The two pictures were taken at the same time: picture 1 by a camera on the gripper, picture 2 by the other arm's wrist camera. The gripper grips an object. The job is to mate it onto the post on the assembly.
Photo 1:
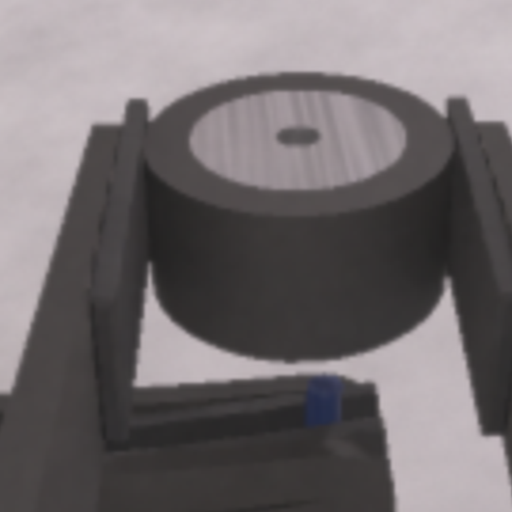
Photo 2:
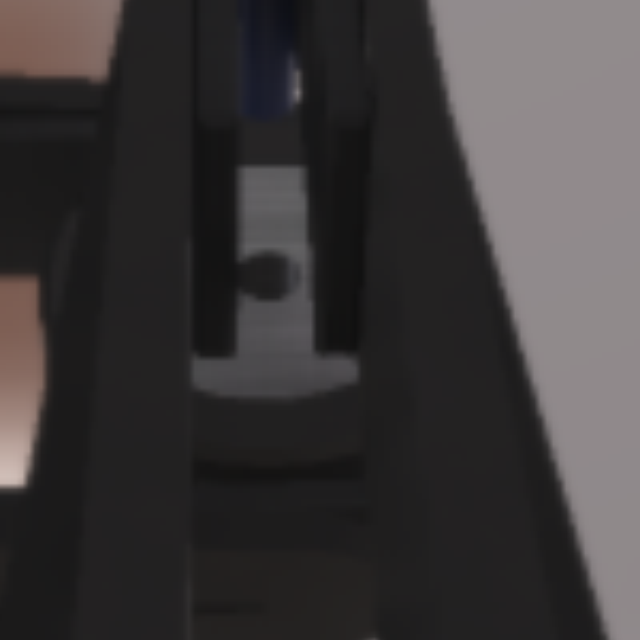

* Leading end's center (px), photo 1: (299, 279)
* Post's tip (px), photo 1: (324, 380)
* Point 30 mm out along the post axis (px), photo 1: (331, 137)
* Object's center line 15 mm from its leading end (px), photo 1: (298, 150)
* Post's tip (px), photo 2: (263, 104)
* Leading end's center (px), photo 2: (268, 275)
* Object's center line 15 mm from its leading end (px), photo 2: (269, 412)
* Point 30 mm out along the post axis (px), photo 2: (255, 393)
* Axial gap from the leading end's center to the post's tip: 13.2 mm
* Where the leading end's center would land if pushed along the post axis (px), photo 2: (272, 137)
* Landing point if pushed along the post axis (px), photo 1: (297, 379)

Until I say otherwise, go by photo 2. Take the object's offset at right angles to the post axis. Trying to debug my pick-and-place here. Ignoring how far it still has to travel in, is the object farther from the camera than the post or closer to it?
Closer

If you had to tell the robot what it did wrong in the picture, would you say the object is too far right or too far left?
I'd say it's too far right.

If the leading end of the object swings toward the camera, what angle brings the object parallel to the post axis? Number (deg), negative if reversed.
1

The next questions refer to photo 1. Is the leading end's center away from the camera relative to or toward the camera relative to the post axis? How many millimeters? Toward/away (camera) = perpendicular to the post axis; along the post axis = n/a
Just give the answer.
Away, 0.2 mm
